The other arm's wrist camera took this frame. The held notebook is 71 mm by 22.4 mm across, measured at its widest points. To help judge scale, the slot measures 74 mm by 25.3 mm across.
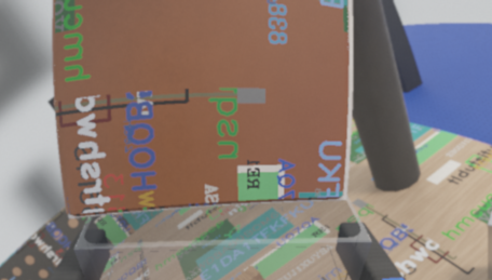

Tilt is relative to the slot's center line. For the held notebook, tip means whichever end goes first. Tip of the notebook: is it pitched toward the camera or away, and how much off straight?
Toward, 18°
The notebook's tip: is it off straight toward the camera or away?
Toward, by 18°.
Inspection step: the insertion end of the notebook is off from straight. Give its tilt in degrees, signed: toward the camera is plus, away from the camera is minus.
18°
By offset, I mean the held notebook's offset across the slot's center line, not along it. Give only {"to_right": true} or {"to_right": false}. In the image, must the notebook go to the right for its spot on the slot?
{"to_right": true}
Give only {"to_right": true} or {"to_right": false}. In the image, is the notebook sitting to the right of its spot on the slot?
{"to_right": false}
